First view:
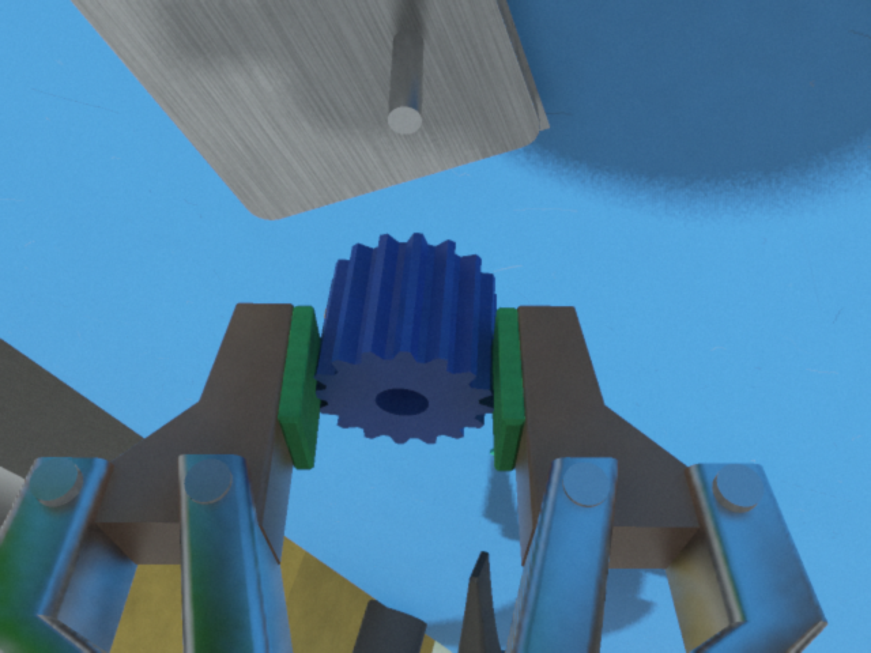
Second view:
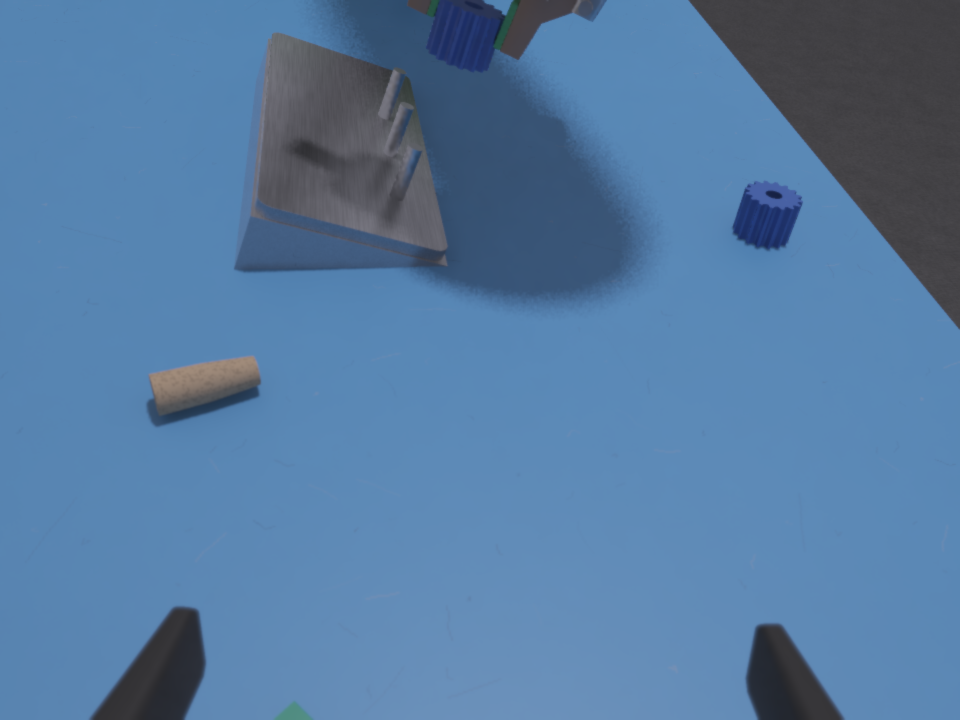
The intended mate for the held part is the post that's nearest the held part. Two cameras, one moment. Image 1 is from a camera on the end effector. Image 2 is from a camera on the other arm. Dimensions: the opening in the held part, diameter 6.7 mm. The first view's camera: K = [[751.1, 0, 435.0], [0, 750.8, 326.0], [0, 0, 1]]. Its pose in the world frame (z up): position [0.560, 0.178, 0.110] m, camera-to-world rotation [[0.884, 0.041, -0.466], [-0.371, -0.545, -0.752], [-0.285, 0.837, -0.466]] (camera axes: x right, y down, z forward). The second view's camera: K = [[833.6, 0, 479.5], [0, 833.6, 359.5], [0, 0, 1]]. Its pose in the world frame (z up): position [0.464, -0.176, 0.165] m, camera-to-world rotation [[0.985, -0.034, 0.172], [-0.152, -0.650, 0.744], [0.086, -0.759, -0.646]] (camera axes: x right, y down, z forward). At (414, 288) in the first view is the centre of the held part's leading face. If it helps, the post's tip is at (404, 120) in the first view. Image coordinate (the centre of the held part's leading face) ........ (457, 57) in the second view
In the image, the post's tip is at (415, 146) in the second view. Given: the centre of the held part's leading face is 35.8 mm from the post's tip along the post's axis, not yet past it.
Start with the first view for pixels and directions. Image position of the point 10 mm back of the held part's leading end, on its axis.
(407, 349)
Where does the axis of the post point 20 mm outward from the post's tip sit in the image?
(400, 207)
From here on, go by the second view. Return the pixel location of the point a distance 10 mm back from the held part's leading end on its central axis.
(466, 28)
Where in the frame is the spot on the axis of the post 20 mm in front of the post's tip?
(434, 96)
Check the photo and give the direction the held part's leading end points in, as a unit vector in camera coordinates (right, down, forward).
[-0.32, 0.76, 0.57]
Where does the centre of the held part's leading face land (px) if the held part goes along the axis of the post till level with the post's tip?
(421, 149)
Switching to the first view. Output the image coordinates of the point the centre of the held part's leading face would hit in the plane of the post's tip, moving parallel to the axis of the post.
(419, 119)
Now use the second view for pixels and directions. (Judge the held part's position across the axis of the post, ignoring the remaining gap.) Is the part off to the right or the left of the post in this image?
The right
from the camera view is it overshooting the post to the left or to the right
to the right
